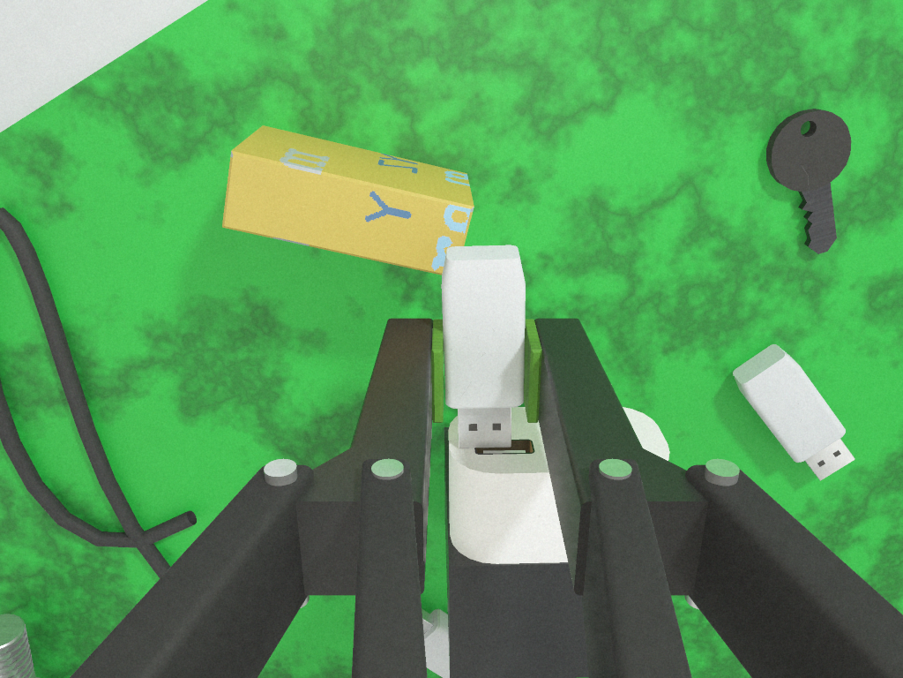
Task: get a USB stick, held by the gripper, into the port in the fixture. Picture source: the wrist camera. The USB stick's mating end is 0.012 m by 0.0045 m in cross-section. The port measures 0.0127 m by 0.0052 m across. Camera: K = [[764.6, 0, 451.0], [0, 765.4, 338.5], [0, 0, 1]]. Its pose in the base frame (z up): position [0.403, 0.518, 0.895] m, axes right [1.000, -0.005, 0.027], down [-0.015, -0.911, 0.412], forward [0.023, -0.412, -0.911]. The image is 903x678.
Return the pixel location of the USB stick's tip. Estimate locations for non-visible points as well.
(484, 442)
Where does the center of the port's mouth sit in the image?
(504, 446)
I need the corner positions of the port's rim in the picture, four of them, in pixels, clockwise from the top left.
(475, 441), (530, 440), (533, 452), (476, 453)
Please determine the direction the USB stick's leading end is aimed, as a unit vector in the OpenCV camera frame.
[0.03, 0.90, 0.43]
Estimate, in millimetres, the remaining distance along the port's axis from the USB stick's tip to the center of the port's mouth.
0.3 mm
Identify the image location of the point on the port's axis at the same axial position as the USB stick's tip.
(504, 445)
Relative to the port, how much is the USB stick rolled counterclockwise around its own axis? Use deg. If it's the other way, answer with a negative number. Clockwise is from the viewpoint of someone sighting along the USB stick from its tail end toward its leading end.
-1.5
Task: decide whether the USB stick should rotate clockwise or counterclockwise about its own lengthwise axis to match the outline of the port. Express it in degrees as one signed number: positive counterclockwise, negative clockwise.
1.5
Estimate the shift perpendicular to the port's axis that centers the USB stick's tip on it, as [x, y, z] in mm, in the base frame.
[4.4, 0.0, 1.3]
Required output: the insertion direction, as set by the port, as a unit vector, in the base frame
[0.00, -1.00, 0.00]
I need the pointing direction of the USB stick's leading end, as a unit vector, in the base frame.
[0.02, -1.00, -0.02]
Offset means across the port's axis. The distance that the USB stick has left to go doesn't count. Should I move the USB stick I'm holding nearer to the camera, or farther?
I should move it nearer.
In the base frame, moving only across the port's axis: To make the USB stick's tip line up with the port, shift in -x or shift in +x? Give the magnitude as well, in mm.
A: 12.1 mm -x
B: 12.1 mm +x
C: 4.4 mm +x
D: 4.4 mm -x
C
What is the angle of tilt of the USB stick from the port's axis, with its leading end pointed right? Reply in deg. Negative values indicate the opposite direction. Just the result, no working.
1.2
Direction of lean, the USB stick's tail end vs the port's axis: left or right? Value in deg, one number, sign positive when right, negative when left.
-1.2
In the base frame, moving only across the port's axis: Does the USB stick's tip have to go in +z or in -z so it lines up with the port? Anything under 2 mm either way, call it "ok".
ok
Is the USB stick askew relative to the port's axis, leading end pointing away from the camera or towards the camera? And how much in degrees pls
1.5° away
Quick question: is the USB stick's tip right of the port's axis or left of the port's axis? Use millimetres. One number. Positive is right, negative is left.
-4.5
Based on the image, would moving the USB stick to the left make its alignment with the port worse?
Yes
